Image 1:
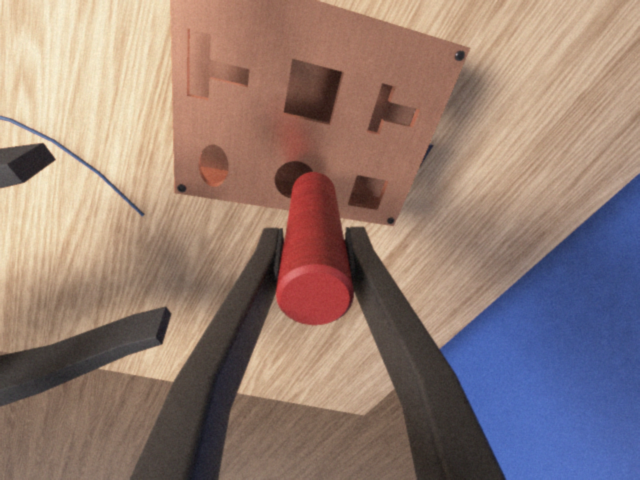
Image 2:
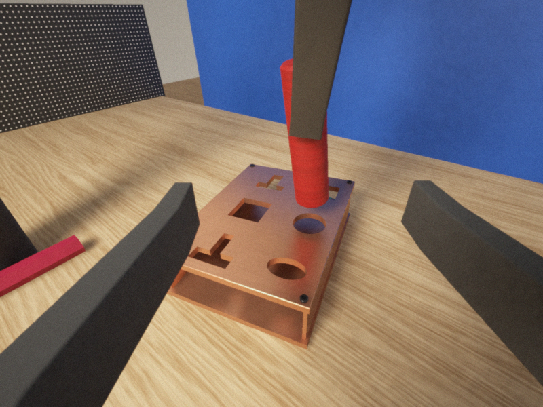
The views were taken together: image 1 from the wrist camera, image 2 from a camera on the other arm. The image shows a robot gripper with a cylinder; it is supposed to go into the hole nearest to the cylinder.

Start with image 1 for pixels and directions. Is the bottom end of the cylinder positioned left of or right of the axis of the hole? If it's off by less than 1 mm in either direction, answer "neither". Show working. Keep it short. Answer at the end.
Tip at (313, 191), hole at (294, 180)
Gap along the axis ≈ 18.7 mm
Pushed straight in, it lands at (311, 180)
Its miss has a component of 16.1 px right
Scale that way ≈ 1.34 px/mm
Offset = 16.1 / 1.34 = 12.0 mm
Answer: Right

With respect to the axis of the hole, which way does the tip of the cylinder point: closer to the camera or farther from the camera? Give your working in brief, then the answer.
If it were straight, the cylinder would be seen about 27° from end-on
It's seen about 21° from end-on
Its back end leans 27 - 21 = 6° closer to the camera, so its tip points farther from the camera
Answer: Farther

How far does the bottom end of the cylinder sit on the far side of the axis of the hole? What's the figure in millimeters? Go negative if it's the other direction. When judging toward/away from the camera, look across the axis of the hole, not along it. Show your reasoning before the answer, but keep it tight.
Image 1: tip at (313, 191), hole at (294, 180)
Image 2: tip at (312, 198), hole at (309, 223)
Let g be the gap along the axis, d the offset away from image 1's camera, and s the offset to the right in image 1
s ≈ 12.1 mm
In image 1 it looks 9.2 mm out along the axis: 0.41 g + 0.91 d - 0.06 s = 9.2
In image 2 it looks 22.3 mm out along the axis: 0.78 g + 0.06 d + 0.62 s = 22.3
Solving: g = 18.8 mm, d = 2.4 mm
Answer: 2.4

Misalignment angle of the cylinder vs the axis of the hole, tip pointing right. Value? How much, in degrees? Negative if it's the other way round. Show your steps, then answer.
Tip at (313, 191)
50 mm back along its center line: (314, 223)
If it were straight, that would be at (322, 230)
The difference has a component of 6.9 px left
At about 1.76 px/mm, that's 6.9 / 1.76 = 3.9 mm
Its back end leans asin(3.9 / 50) = 4° that way, so its tip points right
Answer: 4

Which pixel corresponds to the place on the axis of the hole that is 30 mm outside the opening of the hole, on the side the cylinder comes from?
(297, 199)

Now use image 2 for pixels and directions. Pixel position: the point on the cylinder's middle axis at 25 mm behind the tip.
(310, 176)

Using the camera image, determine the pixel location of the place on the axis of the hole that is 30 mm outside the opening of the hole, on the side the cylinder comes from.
(310, 195)

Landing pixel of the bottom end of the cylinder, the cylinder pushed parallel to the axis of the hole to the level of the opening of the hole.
(311, 215)
